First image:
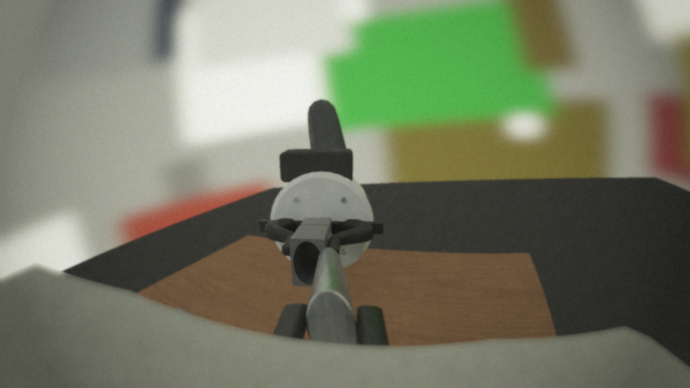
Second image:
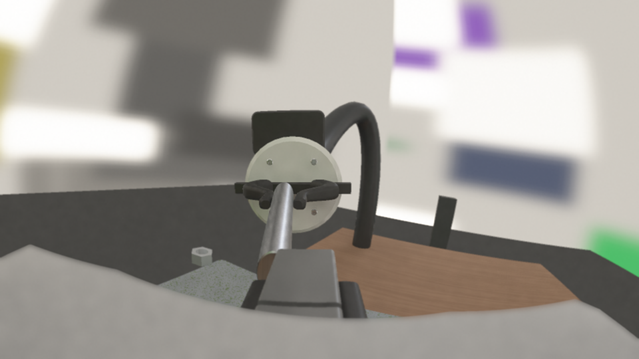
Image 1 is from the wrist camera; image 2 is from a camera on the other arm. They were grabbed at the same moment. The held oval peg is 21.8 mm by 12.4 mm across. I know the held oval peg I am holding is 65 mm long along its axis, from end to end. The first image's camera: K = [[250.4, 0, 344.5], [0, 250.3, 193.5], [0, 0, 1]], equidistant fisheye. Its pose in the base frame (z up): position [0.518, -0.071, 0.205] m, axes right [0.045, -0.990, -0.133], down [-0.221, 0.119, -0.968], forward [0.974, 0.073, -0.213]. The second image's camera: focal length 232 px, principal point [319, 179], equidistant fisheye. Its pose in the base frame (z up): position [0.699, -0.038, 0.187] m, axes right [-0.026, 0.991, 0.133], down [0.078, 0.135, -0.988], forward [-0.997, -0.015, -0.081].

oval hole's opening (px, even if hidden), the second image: [306, 285]
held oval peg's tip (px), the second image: [273, 274]
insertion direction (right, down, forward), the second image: [0.00, 0.15, -0.99]

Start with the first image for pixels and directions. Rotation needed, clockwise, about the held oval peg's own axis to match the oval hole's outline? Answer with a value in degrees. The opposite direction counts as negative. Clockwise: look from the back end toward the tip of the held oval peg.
+8.5

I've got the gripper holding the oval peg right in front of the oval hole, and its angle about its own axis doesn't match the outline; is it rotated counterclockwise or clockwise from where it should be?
It's rotated 8.5° counterclockwise from where it should be.
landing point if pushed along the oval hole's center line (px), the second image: [270, 283]

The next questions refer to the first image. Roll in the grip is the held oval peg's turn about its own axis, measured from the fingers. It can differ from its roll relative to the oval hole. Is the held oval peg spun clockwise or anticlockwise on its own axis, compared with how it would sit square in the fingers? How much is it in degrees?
9.0° anticlockwise
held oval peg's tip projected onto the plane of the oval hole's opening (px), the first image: [331, 264]
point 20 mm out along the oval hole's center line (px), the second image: [308, 257]

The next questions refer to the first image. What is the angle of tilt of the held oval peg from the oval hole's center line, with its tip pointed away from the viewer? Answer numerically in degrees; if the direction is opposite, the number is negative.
+12.5
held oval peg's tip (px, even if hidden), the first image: [330, 268]
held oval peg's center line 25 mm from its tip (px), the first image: [330, 283]
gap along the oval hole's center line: 5 mm
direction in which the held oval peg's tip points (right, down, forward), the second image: [0.08, 0.35, -0.93]

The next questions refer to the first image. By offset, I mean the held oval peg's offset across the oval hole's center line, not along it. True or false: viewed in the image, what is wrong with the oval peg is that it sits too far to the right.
True

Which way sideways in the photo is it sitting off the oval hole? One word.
right
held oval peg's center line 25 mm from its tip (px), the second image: [277, 236]
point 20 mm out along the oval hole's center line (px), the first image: [300, 282]

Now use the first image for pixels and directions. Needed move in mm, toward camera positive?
-4 mm

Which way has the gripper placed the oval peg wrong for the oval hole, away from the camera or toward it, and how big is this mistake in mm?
Toward the camera, 4 mm.

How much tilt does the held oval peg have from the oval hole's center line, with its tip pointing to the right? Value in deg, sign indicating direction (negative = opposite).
-1.3
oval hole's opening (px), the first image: [307, 263]
